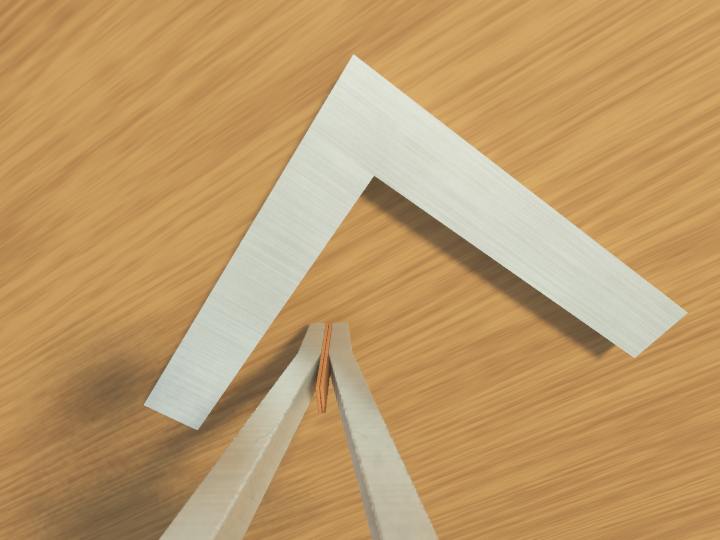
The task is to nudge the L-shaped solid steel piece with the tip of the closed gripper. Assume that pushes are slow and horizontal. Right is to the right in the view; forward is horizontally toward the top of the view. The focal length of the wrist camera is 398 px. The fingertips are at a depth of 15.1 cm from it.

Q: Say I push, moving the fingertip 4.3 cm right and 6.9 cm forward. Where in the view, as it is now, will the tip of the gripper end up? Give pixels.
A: (461, 144)

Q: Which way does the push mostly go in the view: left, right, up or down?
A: up

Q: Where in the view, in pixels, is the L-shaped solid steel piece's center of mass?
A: (381, 261)

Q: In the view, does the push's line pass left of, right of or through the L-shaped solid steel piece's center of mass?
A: Through it

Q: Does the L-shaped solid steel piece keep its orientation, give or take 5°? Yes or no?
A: Yes
